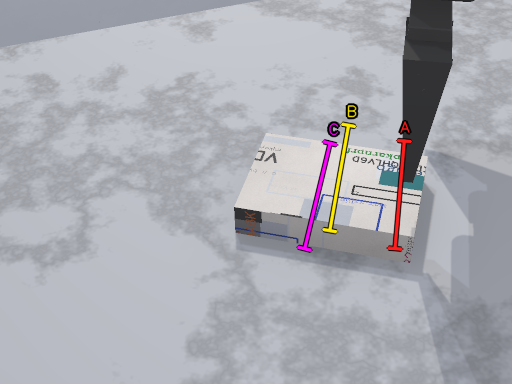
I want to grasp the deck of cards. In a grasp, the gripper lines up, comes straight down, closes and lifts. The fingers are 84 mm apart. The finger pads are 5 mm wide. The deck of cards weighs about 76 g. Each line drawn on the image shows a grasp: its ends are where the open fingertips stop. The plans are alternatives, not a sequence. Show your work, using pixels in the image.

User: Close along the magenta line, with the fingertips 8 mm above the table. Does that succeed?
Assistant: Open fingertips: (304, 248) and (330, 143)
Way in: clear.
The fingers overlap it by 9 mm from their tips.
Width at the pads: 62 mm
Once gripped, the pads press on it head-on.
Weight: about 76 g
Center of mass: (333, 193), 8 mm horizontally from the middle of where it's gripped
The pads can hold that.
Answer: Yes.

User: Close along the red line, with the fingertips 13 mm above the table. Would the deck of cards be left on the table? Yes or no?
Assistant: Open fingertips: (394, 248) and (404, 141)
Way in: clear.
The fingers overlap it by 5 mm from their tips.
Width at the pads: 62 mm
Once gripped, the pads press on it head-on.
Weight: about 76 g
Center of mass: (333, 193), 34 mm horizontally from the middle of where it's gripped
The pads can hold that.
Answer: No
